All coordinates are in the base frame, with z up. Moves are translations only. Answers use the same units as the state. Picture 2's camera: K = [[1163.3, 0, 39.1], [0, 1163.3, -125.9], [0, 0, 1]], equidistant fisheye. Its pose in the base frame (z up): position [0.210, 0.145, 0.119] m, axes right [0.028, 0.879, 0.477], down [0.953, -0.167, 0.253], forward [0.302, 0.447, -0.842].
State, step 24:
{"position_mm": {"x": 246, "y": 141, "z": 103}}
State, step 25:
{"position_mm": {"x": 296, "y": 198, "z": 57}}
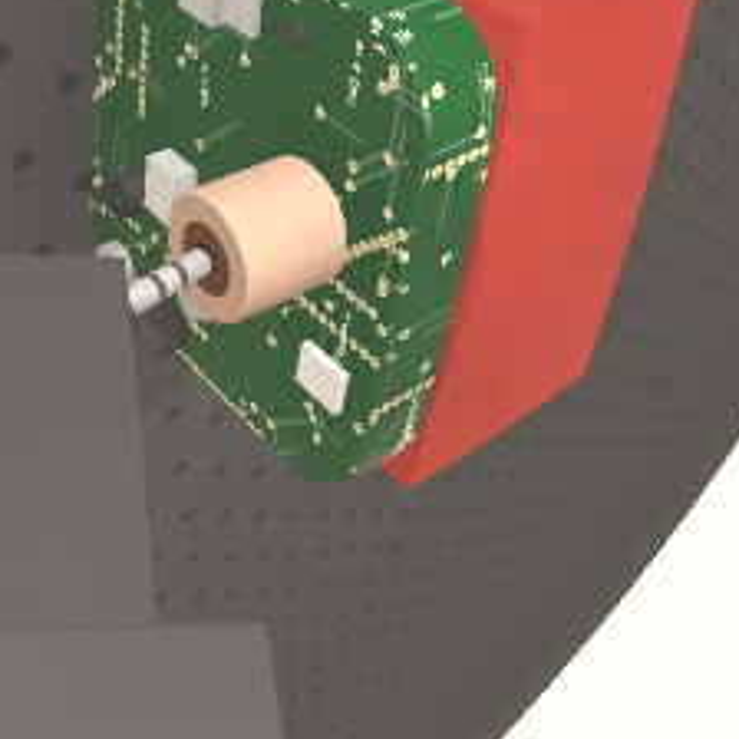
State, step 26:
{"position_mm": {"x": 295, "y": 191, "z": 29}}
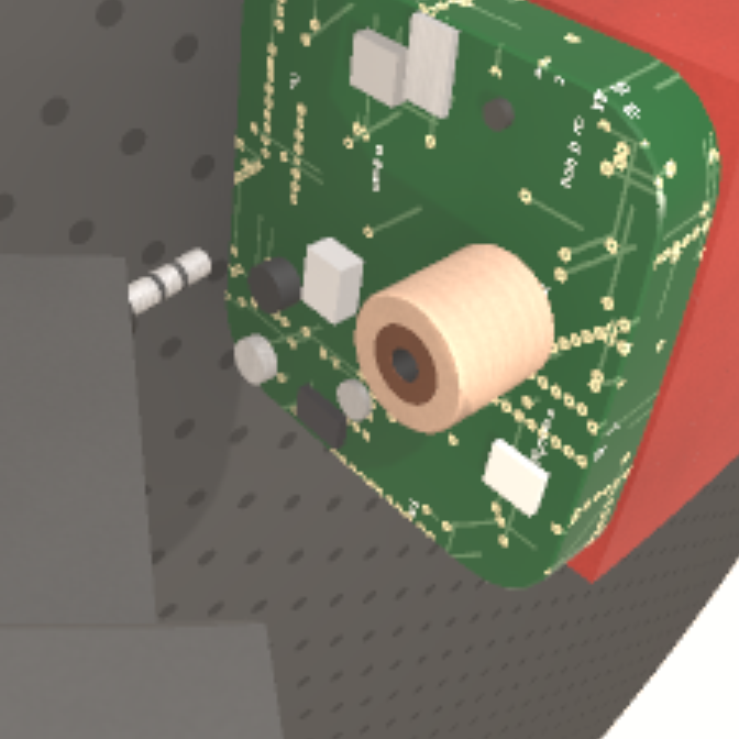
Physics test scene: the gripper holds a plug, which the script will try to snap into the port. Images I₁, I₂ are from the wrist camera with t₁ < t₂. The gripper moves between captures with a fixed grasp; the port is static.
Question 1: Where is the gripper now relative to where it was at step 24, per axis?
{"x": 49, "y": 50, "z": -74}

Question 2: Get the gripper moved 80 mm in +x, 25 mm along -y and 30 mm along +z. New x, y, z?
{"x": 375, "y": 166, "z": 59}
